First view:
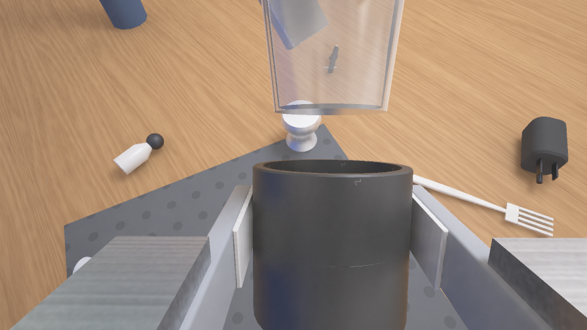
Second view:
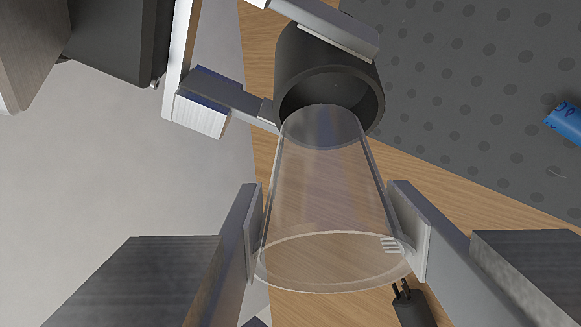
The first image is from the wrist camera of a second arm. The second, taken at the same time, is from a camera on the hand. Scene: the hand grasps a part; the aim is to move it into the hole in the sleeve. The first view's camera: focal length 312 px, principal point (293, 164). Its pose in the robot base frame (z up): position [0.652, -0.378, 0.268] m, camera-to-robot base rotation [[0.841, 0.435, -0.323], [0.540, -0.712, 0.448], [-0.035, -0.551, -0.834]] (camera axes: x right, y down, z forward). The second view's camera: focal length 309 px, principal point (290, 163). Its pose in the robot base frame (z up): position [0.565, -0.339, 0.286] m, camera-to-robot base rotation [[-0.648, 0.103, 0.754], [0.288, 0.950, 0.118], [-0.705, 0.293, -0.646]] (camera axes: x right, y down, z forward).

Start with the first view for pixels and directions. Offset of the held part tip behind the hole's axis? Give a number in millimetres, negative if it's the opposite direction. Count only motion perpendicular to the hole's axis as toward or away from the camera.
-5

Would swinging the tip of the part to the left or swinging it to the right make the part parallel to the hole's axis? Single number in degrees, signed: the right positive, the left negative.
0
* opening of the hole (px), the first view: (330, 165)
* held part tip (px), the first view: (329, 112)
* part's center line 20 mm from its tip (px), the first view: (330, 22)
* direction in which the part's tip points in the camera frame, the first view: [-0.01, 0.99, 0.11]
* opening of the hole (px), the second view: (328, 114)
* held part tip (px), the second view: (320, 135)
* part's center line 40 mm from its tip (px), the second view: (330, 259)
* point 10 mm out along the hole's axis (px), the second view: (330, 135)
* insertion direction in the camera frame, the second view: [-0.01, -0.78, 0.63]
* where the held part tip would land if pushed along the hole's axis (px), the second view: (318, 108)
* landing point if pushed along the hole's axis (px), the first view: (328, 166)
